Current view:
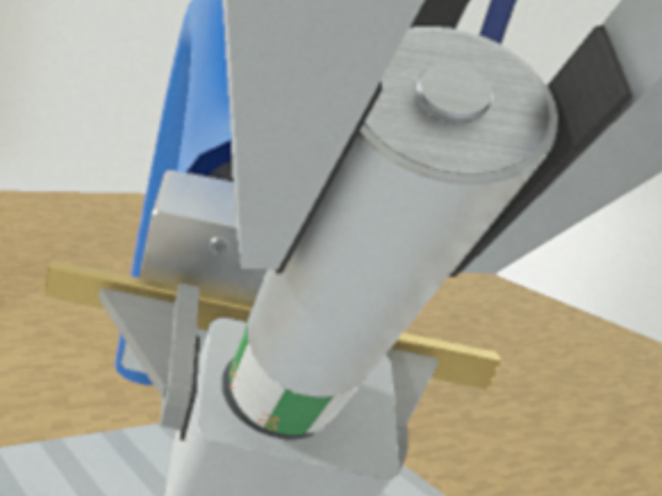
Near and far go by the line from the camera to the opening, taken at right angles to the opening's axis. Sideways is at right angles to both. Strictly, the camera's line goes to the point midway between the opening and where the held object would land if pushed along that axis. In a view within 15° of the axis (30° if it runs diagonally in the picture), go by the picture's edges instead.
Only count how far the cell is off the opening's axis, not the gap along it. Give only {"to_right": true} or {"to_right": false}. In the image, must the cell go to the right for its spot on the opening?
{"to_right": false}
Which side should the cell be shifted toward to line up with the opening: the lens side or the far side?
the far side
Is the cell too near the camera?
Yes
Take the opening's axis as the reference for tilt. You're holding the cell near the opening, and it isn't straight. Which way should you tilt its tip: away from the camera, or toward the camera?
toward
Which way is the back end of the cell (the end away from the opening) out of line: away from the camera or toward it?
Toward it
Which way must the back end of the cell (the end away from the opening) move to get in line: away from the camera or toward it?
Away from the camera
